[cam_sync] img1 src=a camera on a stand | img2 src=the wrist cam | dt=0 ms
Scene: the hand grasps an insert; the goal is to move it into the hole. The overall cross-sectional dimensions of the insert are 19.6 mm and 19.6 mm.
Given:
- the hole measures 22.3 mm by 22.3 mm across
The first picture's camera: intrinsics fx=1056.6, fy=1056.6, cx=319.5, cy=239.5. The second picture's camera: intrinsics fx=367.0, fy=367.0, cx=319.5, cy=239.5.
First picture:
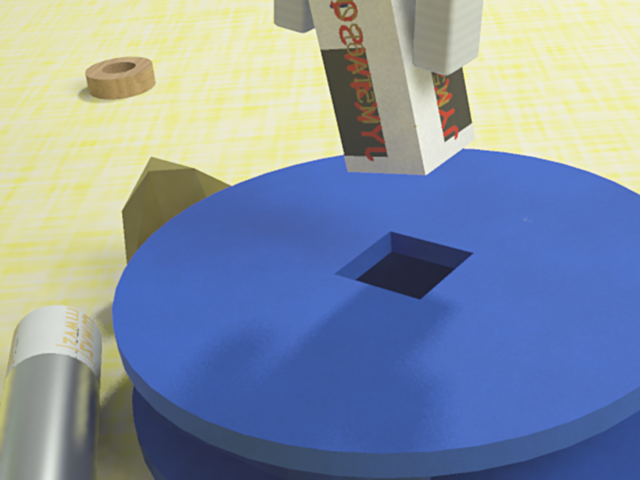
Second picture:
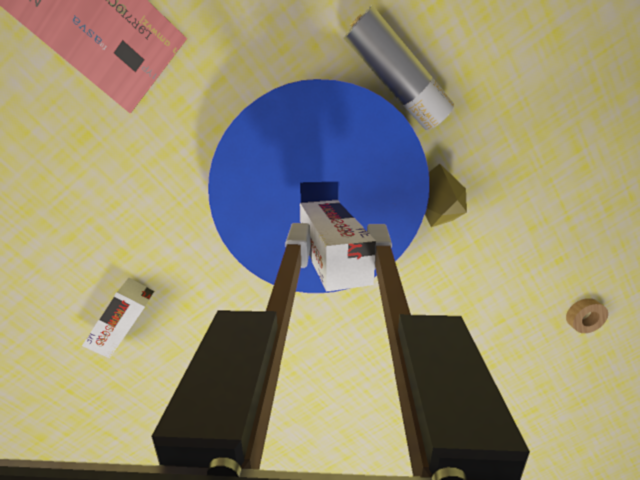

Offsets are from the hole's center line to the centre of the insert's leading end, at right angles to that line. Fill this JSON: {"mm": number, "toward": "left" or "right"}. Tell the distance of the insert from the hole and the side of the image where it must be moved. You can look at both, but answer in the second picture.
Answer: {"mm": 2.5, "toward": "right"}
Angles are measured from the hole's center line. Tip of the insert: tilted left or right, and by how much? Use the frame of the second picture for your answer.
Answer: Left by 9.3°
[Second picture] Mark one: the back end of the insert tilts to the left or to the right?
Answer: right
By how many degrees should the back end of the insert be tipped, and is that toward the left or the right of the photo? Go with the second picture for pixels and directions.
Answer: 9.3°, toward the left.
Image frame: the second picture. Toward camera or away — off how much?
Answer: 1.6 mm away from the camera.
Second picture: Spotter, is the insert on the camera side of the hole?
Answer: No
